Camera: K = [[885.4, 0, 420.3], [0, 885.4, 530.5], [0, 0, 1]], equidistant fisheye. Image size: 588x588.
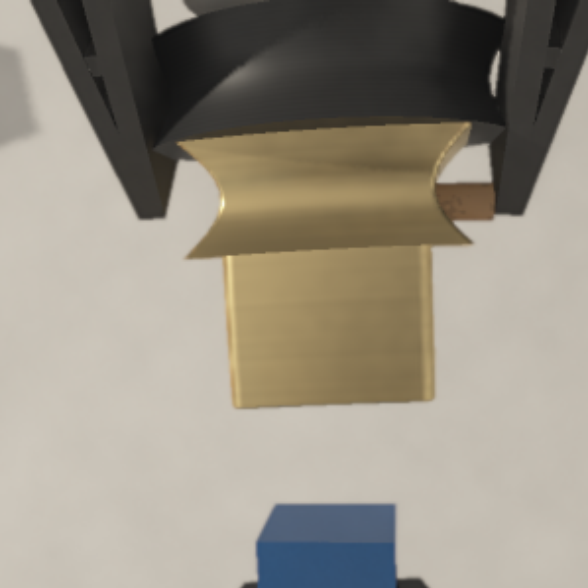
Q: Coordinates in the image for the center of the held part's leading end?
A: (341, 390)
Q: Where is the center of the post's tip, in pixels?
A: (330, 521)
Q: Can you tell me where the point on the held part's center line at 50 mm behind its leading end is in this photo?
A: (327, 19)
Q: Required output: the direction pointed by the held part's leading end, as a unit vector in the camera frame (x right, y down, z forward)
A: [0.03, 0.95, 0.30]
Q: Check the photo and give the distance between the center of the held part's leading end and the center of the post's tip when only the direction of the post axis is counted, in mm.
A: 19 mm
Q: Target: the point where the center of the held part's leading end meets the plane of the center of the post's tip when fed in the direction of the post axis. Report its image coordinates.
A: (344, 528)
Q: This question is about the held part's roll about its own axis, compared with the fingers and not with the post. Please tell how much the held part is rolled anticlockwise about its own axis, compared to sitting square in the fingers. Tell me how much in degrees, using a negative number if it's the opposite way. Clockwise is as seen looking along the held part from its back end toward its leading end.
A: -3
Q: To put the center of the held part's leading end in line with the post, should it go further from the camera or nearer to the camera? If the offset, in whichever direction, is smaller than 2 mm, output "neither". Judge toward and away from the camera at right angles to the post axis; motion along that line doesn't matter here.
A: further
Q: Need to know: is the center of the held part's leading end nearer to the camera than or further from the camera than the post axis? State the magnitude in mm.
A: nearer, 3 mm
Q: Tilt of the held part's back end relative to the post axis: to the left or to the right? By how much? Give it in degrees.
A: left, 2°
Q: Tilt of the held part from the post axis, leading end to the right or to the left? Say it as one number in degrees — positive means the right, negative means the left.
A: 2
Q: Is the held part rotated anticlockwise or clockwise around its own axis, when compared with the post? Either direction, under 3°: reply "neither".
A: neither
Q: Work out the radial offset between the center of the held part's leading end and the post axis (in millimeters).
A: 4 mm
